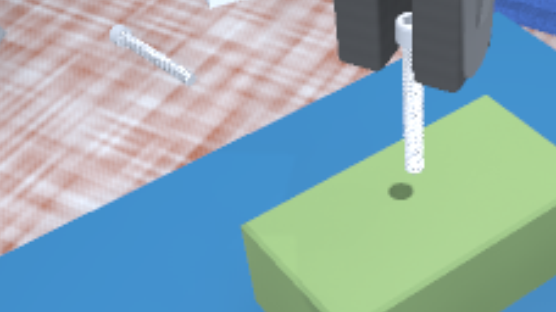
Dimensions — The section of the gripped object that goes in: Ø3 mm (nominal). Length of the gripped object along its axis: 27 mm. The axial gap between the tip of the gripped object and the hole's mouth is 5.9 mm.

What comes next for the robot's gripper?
Shift the gripped object 2.2 mm to the left and 1.0 mm further from the camera. Then slide it straight in.

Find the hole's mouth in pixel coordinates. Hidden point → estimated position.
(400, 190)

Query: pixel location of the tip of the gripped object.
(414, 168)

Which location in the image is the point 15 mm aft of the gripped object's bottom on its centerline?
(413, 92)

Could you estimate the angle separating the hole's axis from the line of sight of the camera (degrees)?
46°

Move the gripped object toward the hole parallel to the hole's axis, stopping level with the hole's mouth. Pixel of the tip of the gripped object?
(414, 195)

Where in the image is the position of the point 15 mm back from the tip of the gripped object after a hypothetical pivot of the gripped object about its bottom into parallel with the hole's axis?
(413, 92)

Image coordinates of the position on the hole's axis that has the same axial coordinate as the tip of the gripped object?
(400, 163)

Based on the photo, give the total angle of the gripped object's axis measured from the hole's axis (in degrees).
0°
